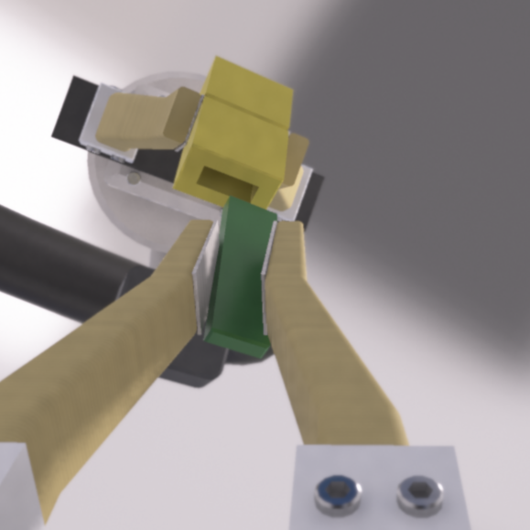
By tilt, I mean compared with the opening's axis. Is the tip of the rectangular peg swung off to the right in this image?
No.

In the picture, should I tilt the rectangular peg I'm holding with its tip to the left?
No

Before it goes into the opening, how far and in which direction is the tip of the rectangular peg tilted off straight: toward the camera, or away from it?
2.4° away from the camera

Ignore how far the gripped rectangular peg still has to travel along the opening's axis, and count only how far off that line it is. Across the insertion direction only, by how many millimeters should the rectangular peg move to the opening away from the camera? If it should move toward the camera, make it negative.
-1 mm

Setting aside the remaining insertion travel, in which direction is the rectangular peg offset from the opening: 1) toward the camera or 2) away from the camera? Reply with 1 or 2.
2

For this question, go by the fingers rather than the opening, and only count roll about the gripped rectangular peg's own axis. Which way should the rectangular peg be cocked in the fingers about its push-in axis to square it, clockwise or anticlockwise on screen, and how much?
anticlockwise, 28.0°

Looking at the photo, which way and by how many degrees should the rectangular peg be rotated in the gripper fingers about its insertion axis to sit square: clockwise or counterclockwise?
counterclockwise, 28.0°

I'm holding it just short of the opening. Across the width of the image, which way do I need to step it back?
To the left.

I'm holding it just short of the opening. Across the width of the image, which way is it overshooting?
To the right.
